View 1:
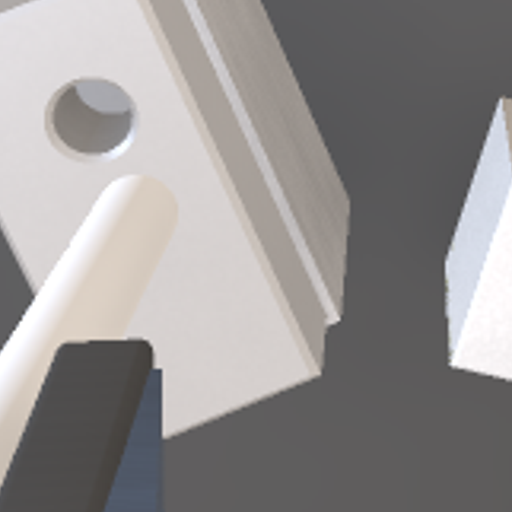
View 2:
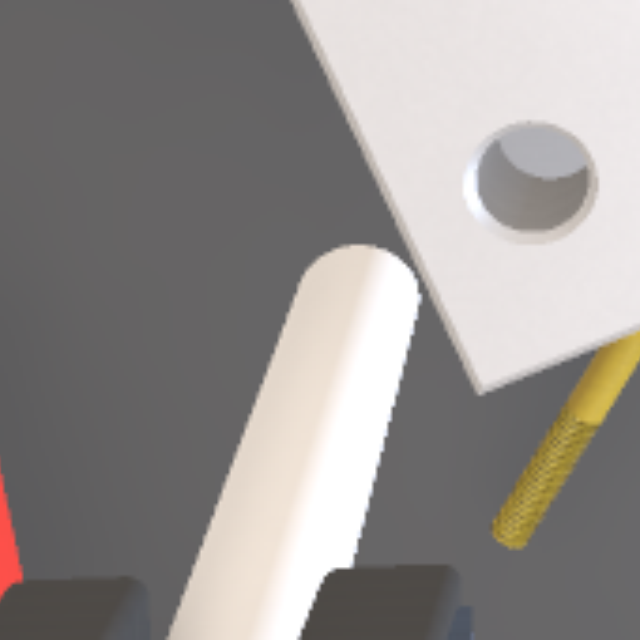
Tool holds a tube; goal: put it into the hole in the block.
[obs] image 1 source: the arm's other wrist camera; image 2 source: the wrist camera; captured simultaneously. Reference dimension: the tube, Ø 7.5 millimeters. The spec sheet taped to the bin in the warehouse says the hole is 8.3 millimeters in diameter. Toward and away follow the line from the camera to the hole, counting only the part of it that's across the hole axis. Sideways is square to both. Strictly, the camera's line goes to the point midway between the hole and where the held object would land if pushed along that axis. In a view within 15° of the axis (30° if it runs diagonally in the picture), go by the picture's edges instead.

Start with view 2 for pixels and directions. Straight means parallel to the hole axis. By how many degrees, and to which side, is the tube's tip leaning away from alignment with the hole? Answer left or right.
4 degrees, left
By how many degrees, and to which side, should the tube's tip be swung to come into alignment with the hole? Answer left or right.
4 degrees, right
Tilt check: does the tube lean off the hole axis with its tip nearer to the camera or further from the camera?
nearer
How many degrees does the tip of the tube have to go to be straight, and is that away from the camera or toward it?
2°, away from the camera
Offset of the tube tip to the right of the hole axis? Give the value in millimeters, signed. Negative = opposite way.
-7.8
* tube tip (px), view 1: (137, 213)
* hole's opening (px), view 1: (91, 120)
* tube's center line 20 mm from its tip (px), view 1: (81, 314)
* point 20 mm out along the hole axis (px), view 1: (48, 206)
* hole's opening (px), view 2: (531, 183)
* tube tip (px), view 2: (358, 298)
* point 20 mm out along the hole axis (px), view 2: (491, 297)
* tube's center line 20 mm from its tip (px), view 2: (304, 469)
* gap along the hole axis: 20.9 mm
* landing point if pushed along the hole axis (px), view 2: (417, 179)
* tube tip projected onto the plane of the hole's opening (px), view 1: (171, 123)
